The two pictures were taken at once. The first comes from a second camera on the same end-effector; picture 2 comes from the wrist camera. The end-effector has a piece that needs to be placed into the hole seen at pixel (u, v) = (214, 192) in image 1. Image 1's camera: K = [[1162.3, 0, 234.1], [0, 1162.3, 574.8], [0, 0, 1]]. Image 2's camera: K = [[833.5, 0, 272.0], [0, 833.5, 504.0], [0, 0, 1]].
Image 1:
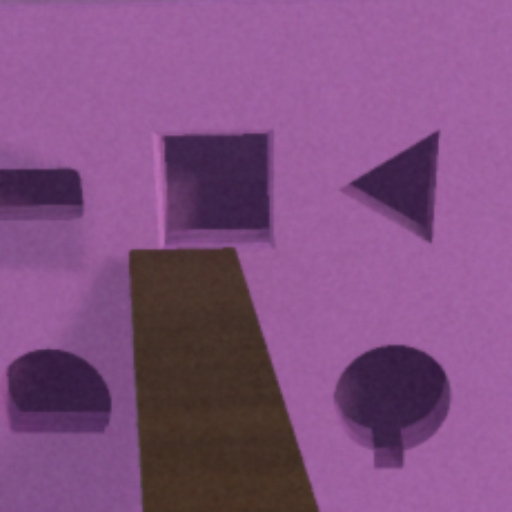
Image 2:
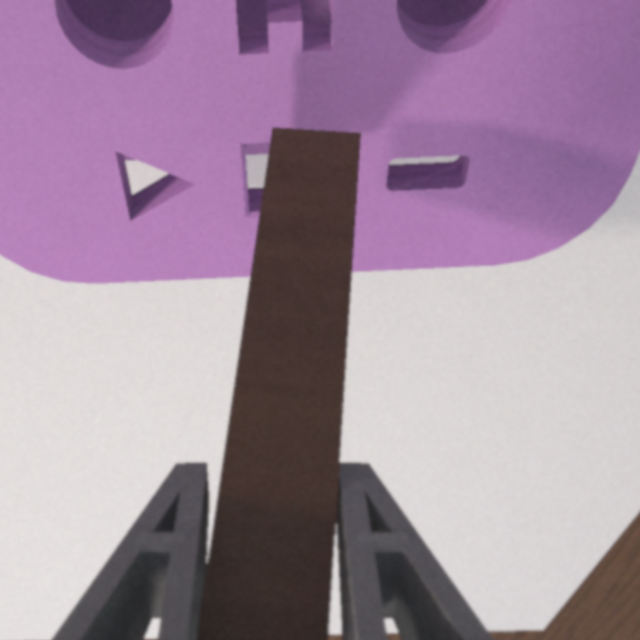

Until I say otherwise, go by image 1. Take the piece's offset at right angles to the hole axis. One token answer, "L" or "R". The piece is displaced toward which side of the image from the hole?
L
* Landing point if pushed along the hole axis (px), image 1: [188, 272]
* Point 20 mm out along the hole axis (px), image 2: [293, 263]
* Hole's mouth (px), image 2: [287, 180]
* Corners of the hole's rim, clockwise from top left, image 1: [158, 136], [268, 134], [269, 244], [164, 246]
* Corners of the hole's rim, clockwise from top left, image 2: [244, 146], [328, 142], [326, 211], [249, 214]
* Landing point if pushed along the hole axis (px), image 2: [310, 123]
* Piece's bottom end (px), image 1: [182, 299]
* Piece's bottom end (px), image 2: [314, 166]
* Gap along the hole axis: 11 mm
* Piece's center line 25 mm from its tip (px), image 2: [302, 284]
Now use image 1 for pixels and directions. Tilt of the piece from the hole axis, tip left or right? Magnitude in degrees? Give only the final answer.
Left, 7°
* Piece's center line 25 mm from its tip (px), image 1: [196, 377]
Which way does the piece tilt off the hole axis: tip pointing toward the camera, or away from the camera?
Away
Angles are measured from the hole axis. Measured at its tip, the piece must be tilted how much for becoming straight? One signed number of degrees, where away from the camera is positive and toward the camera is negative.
-2°
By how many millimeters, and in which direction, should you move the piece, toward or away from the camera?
11 mm toward the camera
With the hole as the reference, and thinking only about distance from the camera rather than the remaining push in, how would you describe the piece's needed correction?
Closer to the camera
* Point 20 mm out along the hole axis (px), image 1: [206, 239]
